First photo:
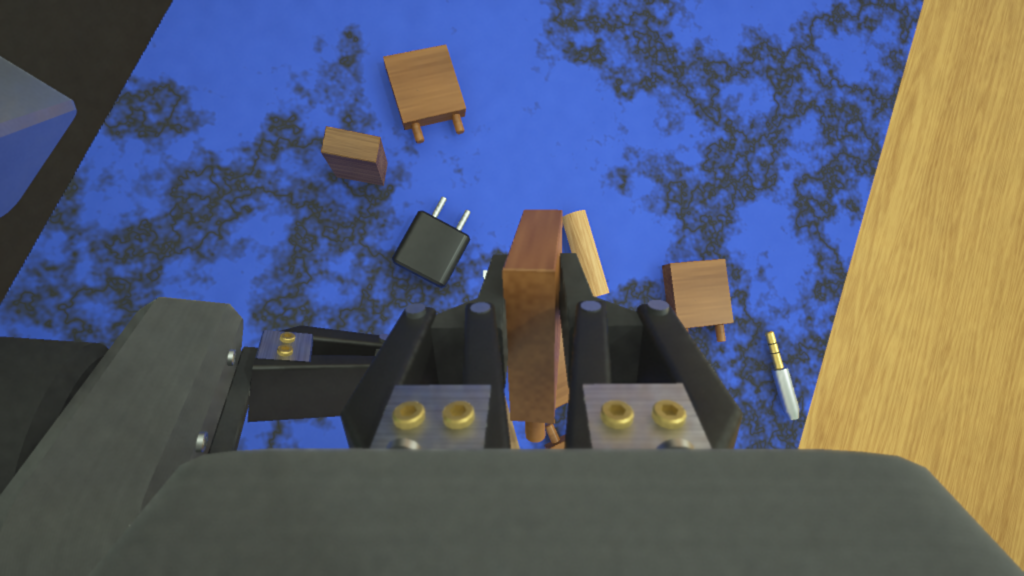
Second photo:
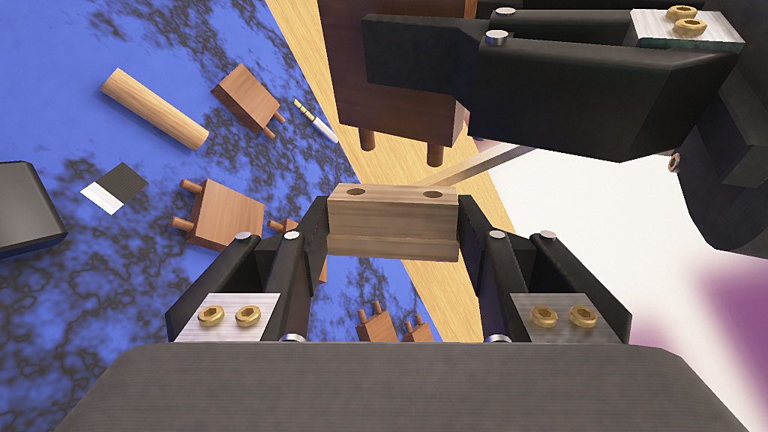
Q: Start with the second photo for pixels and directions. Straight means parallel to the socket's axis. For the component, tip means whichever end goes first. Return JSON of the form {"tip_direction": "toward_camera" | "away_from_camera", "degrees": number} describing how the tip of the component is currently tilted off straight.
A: {"tip_direction": "away_from_camera", "degrees": 22}
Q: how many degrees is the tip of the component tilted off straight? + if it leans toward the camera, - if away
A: -22°
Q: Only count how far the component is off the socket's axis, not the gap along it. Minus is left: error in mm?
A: 2.6 mm
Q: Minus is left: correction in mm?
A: -2.6 mm
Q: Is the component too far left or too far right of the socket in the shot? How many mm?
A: Right, 2.6 mm
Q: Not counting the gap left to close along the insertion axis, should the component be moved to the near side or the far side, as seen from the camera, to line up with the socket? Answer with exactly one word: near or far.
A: near
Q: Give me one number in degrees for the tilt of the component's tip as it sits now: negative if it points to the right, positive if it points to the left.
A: -2°
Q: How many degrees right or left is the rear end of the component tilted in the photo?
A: 2° left.
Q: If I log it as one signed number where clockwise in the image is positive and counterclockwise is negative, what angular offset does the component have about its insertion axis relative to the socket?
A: 19°
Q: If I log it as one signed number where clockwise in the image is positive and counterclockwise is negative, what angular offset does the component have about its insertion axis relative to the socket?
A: 19°
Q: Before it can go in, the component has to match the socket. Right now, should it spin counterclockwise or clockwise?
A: counterclockwise
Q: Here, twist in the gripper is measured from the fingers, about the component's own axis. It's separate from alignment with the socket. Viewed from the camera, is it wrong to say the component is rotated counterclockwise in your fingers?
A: Yes
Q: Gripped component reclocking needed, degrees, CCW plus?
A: +6°
